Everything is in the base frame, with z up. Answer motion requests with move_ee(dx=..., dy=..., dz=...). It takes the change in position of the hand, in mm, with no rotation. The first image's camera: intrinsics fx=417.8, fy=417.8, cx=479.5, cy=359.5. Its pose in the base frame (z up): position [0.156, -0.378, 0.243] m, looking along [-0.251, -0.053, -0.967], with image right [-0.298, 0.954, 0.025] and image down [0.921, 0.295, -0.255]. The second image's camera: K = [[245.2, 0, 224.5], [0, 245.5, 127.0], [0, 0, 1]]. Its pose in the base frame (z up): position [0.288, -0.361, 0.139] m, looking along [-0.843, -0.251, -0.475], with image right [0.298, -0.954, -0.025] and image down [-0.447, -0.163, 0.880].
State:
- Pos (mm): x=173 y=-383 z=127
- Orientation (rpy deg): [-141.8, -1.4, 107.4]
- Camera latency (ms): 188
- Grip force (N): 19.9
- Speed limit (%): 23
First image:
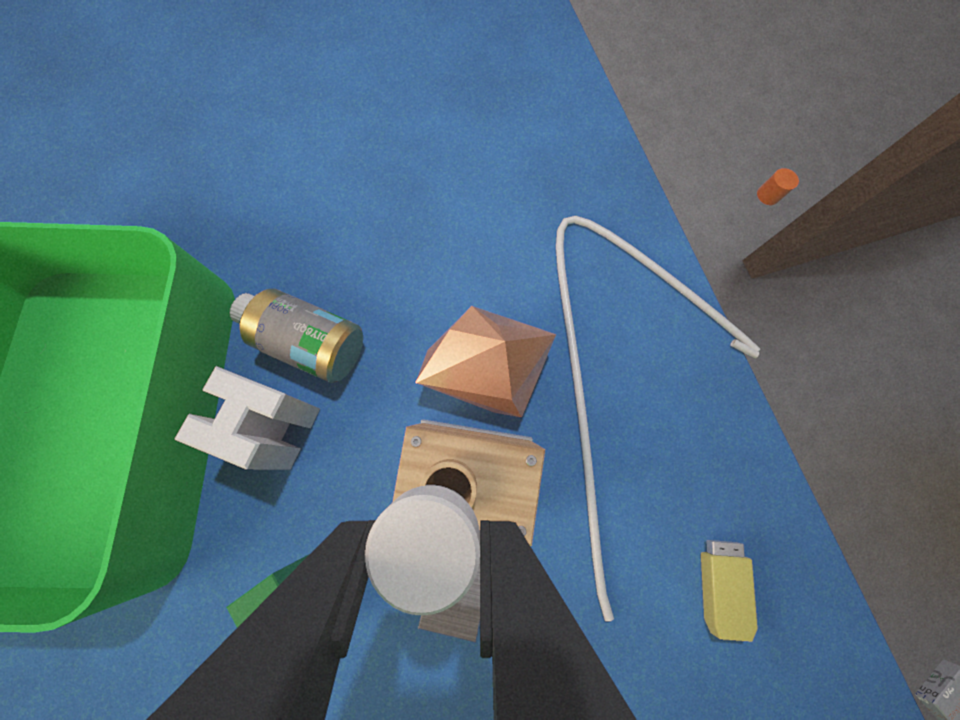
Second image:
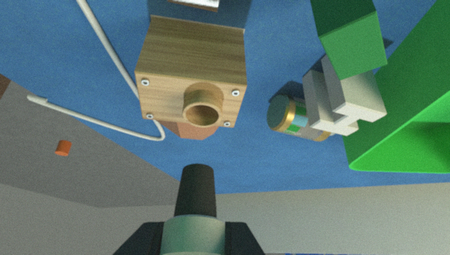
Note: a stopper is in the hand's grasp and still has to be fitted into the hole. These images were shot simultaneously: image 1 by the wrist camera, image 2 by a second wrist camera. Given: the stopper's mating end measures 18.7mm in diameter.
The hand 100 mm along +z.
move_ee(dx=0, dy=0, dz=100)
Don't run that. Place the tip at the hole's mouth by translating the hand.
move_ee(dx=-5, dy=-1, dz=-35)
